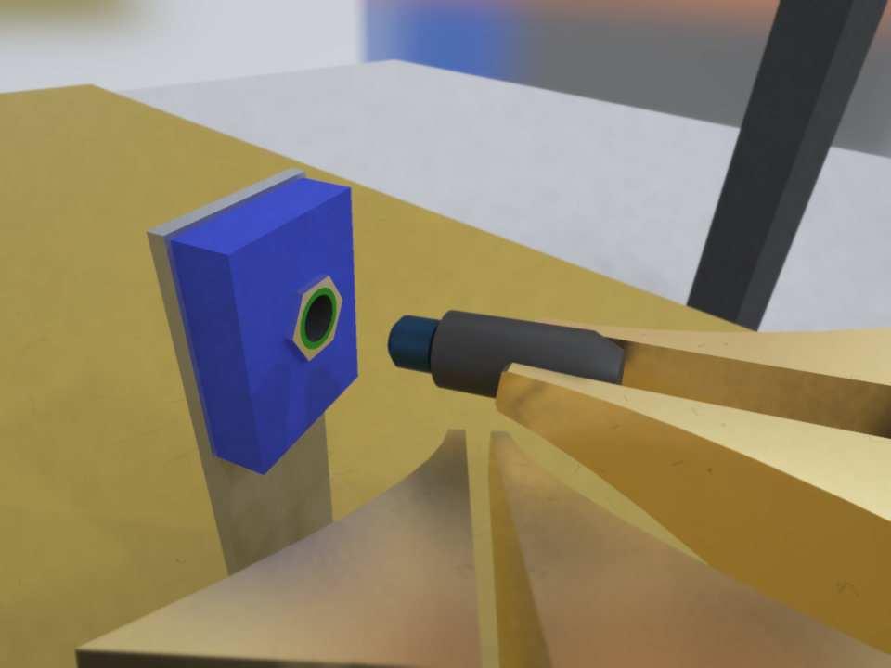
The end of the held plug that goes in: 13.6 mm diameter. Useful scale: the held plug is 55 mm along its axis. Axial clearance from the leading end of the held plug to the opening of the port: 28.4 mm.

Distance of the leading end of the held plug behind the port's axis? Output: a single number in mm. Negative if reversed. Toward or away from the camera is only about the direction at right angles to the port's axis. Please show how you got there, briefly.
Tip at (396, 340), port at (319, 318)
Gap along the axis ≈ 28.4 mm
Pushed straight in, it lands at (302, 313)
Its miss has a component of 17.6 px toward the viewer
Scale that way ≈ 1.9 px/mm
Offset = 17.6 / 1.9 = 9.3 mm
=> -9.3
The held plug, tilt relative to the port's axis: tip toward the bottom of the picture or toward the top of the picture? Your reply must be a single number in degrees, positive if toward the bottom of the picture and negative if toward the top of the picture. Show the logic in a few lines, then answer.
Tip at (396, 340)
50 mm back along its center line: (595, 374)
If it were straight, that would be at (592, 396)
The difference has a component of 21.5 px toward the top of the picture
At about 4.44 px/mm, that's 21.5 / 4.44 = 4.8 mm
Its rear end leans asin(4.8 / 50) = 6° that way, so its tip points toward the bottom of the picture
=> 6
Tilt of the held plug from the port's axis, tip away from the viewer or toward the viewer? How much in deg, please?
Away, 4°
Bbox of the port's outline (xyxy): [304, 294, 332, 342]
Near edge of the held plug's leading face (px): (388, 337)
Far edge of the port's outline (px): (330, 321)
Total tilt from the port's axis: 7°
